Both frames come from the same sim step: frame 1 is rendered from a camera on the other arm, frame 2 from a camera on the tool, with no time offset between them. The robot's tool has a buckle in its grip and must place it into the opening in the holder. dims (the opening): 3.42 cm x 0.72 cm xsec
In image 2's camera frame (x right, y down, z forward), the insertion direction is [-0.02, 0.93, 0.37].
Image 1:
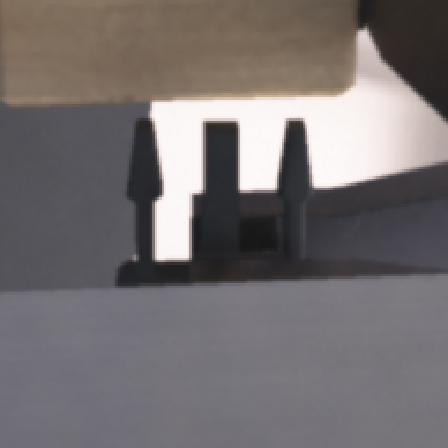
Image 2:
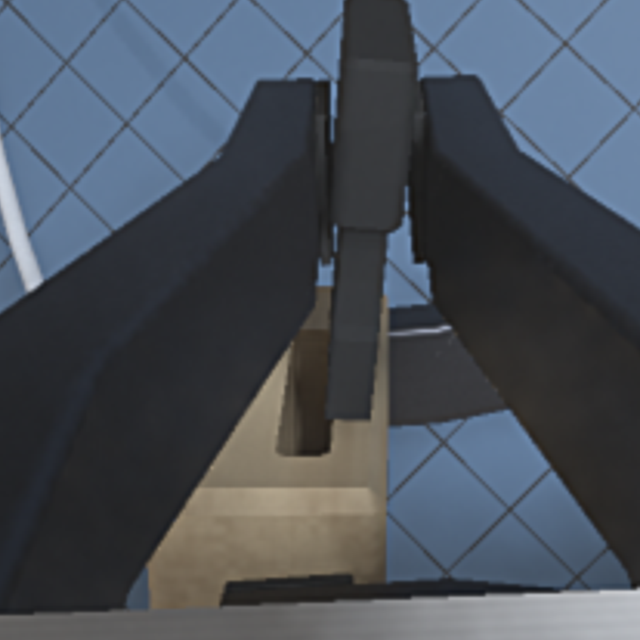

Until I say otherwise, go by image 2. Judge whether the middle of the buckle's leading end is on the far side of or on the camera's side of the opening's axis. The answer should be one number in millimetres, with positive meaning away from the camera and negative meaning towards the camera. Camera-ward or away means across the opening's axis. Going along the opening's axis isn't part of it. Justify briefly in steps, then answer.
Image 2: leading end at (348, 362), opening at (310, 386)
Image 1: leading end at (220, 124), opening at (199, 80)
Let g be the gap along the axis, d the offset away from image 2's camera, and s the offset to the right in image 2
s ≈ 5.4 mm
In image 2 it looks 3.1 mm out along the axis: 0.86 g + 0.51 d - 0.01 s = 3.1
In image 1 it looks 3.7 mm across the axis (right is positive): -1.0 d - 0.03 s = 3.7
Solving: g = 6.0 mm, d = -3.9 mm
Answer: -3.9

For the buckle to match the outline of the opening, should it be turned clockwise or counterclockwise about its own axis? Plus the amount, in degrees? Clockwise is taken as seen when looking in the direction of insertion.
Clockwise, 1°

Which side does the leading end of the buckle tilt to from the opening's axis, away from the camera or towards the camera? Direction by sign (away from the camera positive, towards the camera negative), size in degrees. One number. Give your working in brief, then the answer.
Leading end at (348, 362)
30 mm back along its center line: (366, 158)
If it were straight, that would be at (347, 158)
The difference has a component of 0.9 px away from the camera
At about 2.77 px/mm, that's 0.9 / 2.77 = 0.3 mm
Its tail end leans asin(0.3 / 30) = 1° that way, so its leading end points towards the camera
Answer: -1

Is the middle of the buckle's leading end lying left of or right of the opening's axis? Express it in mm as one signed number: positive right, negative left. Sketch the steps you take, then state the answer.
Leading end at (348, 362), opening at (310, 386)
Gap along the axis ≈ 5.9 mm
Pushed straight in, it lands at (348, 400)
Its miss has a component of 38.2 px right
Scale that way ≈ 7.13 px/mm
Offset = 38.2 / 7.13 = 5.4 mm
Answer: 5.4
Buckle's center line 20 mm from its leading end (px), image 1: (220, 231)
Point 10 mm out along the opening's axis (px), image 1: (199, 132)
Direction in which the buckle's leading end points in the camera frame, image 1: [0.01, -0.98, -0.20]
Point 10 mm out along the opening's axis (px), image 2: (309, 324)
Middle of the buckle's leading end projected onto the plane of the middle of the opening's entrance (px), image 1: (220, 92)

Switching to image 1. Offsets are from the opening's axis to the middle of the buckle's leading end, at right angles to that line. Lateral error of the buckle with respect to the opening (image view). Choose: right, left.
Right
